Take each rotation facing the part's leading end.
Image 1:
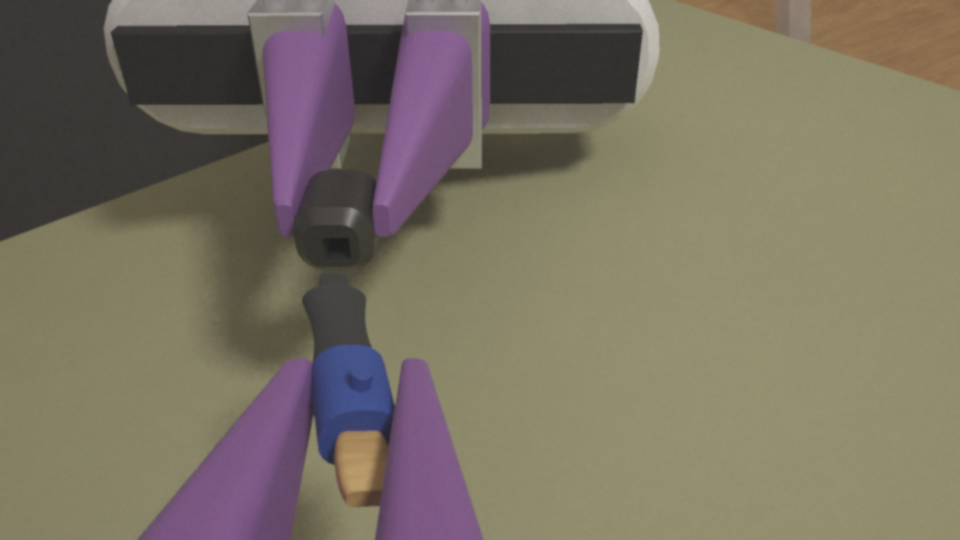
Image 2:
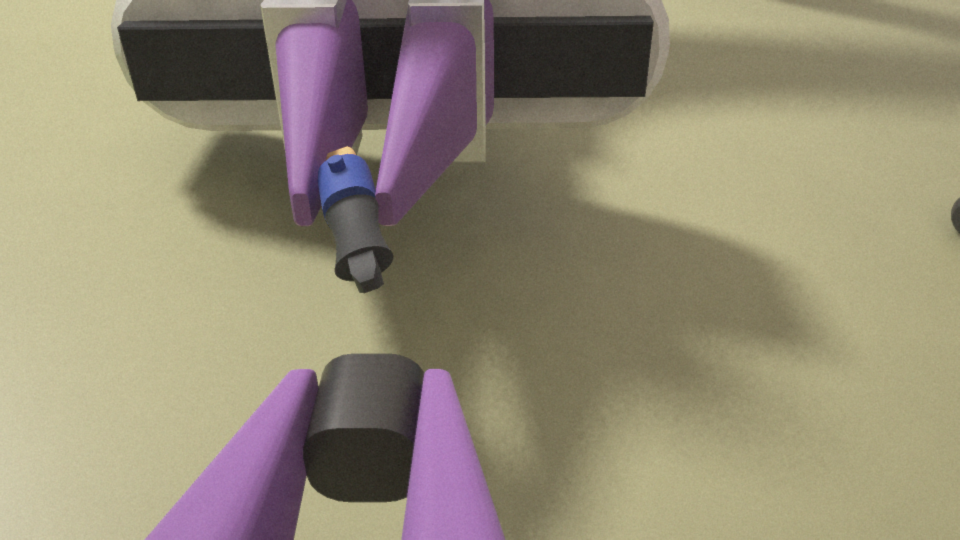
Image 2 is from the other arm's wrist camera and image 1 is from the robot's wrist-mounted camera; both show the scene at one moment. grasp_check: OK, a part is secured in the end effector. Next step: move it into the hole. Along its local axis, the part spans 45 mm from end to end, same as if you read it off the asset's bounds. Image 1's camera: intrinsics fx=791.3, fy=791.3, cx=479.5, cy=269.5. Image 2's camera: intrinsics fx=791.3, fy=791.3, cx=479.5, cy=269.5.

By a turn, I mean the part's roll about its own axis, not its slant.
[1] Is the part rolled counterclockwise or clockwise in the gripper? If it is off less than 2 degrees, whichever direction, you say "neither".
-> counterclockwise

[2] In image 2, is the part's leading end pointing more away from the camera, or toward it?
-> toward

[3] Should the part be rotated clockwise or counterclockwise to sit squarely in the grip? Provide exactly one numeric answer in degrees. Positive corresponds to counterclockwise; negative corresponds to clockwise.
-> -13
